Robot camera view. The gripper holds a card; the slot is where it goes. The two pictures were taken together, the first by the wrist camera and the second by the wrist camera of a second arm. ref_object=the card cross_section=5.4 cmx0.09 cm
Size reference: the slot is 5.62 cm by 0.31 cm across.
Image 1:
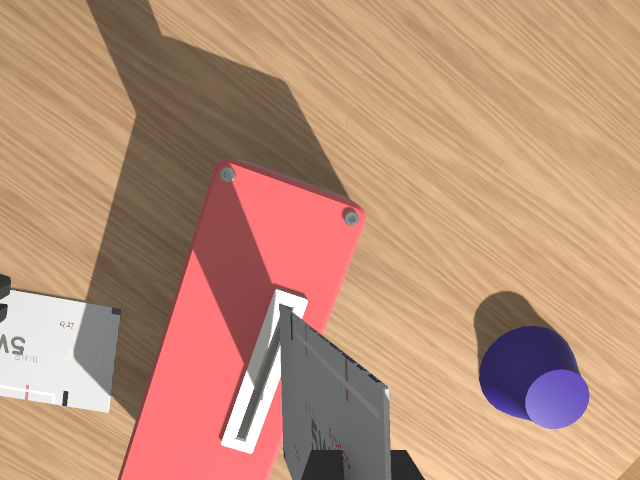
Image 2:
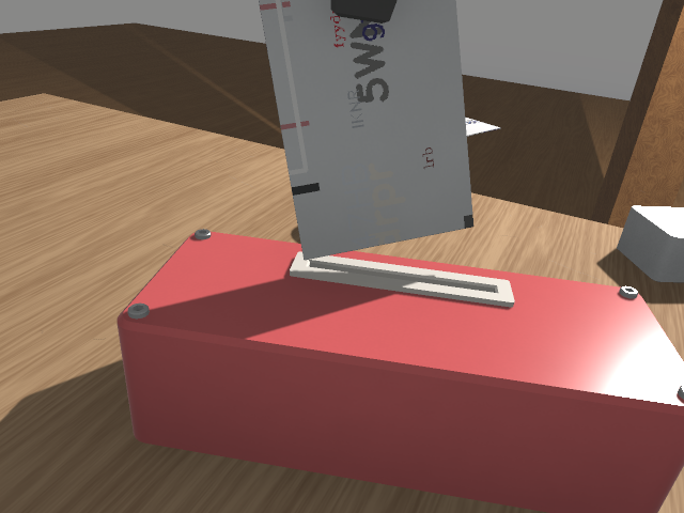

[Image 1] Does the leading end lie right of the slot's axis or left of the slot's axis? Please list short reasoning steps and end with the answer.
Leading end at [282, 379], slot at [263, 374]
Gap along the axis ≈ 7.2 mm
Pushed straight in, it lands at [283, 369]
Its miss has a component of 19.1 px right
Scale that way ≈ 2.69 px/mm
Offset = 19.1 / 2.69 = 7.1 mm
Answer: right

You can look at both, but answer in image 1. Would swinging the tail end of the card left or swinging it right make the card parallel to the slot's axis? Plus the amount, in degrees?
12 degrees left

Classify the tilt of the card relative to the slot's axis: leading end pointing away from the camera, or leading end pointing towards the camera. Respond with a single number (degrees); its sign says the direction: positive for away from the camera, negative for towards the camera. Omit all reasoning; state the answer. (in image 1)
13

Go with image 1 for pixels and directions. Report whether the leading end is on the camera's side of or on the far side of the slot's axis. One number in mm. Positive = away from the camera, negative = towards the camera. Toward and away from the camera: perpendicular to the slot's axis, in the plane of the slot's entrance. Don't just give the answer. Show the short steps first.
Image 1: leading end at [282, 379], slot at [263, 374]
Image 2: leading end at [390, 243], slot at [401, 275]
Let g be the gap along the axis, d the offset away from image 1's camera, and s the offset to the right in image 1
s ≈ 7.1 mm
In image 1 it looks 0.4 mm out along the axis: 0.49 g + 0.87 d - 0.04 s = 0.4
In image 2 it looks 9.4 mm out along the axis: 0.87 g + 0.1 d + 0.49 s = 9.4
Solving: g = 7.2 mm, d = -3.3 mm
Answer: -3.3

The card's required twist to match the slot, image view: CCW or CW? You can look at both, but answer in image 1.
CW

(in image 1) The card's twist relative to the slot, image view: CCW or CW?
CCW
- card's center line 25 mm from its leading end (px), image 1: [298, 407]
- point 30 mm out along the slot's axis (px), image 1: [252, 425]
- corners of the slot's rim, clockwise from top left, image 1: [283, 305], [291, 307], [244, 440], [236, 437]
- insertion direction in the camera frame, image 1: [-0.03, -0.17, 0.98]
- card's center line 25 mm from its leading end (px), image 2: [380, 161]
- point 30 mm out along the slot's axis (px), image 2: [415, 182]
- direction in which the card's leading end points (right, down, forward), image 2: [0.15, 0.95, 0.28]
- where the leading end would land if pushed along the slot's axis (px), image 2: [387, 263]

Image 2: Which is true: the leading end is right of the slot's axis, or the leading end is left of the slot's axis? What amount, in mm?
4.5 mm left

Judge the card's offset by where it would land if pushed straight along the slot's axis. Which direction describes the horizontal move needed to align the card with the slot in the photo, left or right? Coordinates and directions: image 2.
Right
